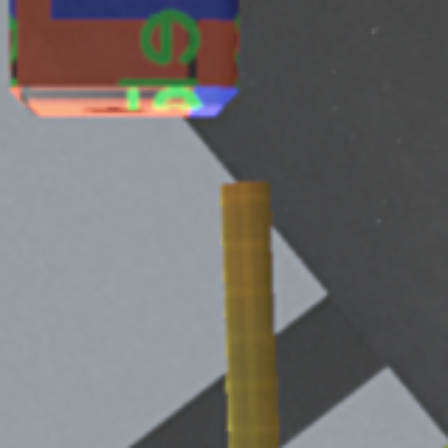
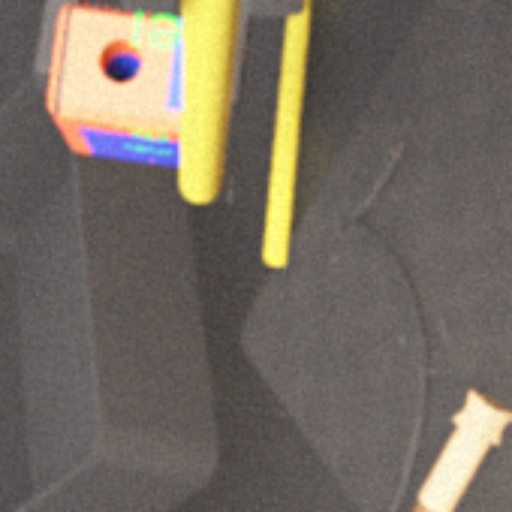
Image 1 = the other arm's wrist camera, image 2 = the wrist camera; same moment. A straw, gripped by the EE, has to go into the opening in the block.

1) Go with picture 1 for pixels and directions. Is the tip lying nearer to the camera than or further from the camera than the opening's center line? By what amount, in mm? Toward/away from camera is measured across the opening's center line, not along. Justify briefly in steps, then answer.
Picture 1: tip at (244, 184), opening at (114, 110)
Picture 2: tip at (201, 182), opening at (120, 61)
Let g be the gap along the axis, d the offset away from picture 1's camera, and s the offset to the right in picture 1
s ≈ 17.7 mm
In picture 1 it looks 10.4 mm out along the axis: 1.0 g + 0.08 d = 10.4
In picture 2 it looks -24.3 mm out along the axis: 0.28 g - 0.88 d - 0.39 s = -24.3
Solving: g = 8.6 mm, d = 22.5 mm
Final answer: 22.5 mm further
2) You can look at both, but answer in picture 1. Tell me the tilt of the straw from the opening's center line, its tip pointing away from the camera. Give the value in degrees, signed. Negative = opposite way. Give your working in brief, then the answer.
If it were straight, the straw would be seen about 89° from end-on
It's seen about 84° from end-on
Its back end leans 89 - 84 = 5° nearer to the camera, so its tip points further from the camera
Final answer: 5
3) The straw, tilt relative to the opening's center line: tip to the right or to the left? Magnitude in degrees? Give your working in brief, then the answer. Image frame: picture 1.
Tip at (244, 184)
30 mm back along its center line: (252, 390)
If it were straight, that would be at (242, 389)
The difference has a component of 8.8 px to the right
At about 6.74 px/mm, that's 8.8 / 6.74 = 1.3 mm
Its back end leans asin(1.3 / 30) = 2° that way, so its tip points to the left
Final answer: 2° left
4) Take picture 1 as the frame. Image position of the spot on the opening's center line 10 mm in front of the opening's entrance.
(115, 190)
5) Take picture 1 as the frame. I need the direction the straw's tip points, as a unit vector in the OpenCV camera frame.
[-0.04, -1.00, -0.09]
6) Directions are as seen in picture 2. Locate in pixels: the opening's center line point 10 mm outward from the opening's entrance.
(115, 46)
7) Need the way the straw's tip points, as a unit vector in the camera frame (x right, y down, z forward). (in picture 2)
[-0.06, 0.04, 1.00]
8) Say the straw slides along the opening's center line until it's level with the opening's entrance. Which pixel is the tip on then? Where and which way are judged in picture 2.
(202, 191)
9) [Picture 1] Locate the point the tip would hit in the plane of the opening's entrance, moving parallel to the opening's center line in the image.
(245, 122)
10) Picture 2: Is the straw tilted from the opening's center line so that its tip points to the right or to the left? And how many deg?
3° left
